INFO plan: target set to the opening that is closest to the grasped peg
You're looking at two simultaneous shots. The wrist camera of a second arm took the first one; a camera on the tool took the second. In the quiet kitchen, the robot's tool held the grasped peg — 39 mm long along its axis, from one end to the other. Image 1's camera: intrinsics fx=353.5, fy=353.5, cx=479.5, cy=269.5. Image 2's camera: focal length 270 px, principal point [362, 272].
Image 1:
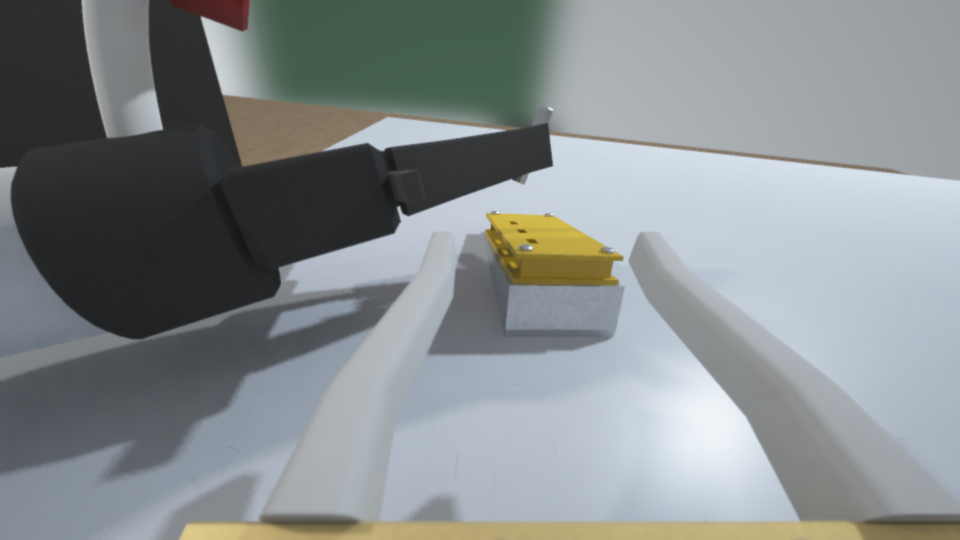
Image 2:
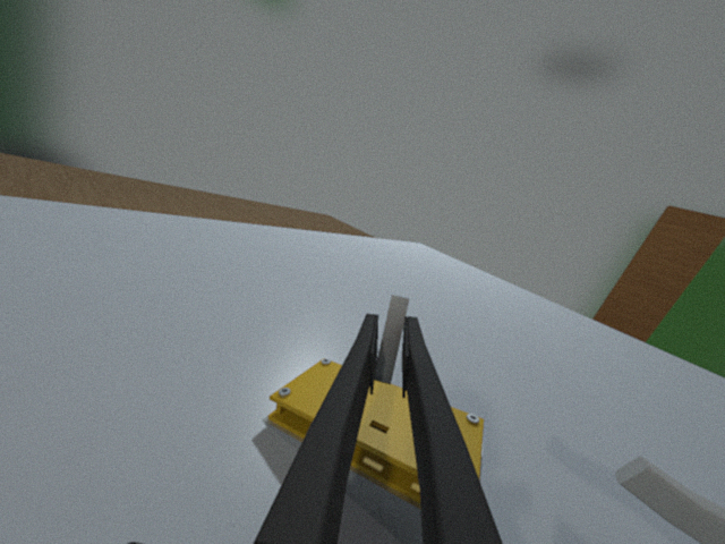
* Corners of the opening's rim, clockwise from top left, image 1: [516, 229], [524, 229], [528, 233], [519, 232]
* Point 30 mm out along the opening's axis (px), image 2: [387, 369]
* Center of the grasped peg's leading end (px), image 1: [518, 182]
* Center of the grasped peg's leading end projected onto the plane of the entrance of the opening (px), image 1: [513, 230]
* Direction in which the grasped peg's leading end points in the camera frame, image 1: [-0.34, 0.90, 0.27]

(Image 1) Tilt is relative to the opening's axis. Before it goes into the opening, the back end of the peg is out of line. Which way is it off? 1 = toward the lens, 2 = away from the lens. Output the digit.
2

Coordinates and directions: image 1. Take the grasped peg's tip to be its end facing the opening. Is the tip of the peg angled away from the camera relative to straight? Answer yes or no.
no
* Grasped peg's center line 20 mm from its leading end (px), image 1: [531, 145]
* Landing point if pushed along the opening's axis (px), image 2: [374, 432]
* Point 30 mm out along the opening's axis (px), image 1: [527, 176]
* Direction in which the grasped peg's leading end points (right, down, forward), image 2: [-0.23, 0.97, -0.07]

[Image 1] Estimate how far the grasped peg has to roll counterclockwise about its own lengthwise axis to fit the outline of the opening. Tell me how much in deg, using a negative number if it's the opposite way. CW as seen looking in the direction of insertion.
-20.3
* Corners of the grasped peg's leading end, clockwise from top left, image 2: [372, 378], [390, 382], [390, 385], [372, 380]
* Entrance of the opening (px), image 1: [521, 231]
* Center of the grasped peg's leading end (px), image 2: [381, 381]
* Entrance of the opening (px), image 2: [379, 426]

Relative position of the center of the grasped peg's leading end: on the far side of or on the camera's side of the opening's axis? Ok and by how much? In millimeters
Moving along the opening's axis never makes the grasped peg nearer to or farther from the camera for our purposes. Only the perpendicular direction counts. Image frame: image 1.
1 mm to the camera's side

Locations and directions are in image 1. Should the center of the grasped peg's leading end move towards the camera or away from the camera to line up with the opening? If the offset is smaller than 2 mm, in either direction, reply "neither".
neither

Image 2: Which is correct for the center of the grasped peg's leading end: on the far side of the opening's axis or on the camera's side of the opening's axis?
Camera's side

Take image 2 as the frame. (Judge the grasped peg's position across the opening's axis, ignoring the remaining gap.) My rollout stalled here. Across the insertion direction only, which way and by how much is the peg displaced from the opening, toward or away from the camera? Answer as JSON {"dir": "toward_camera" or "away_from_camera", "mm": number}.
{"dir": "toward_camera", "mm": 4}
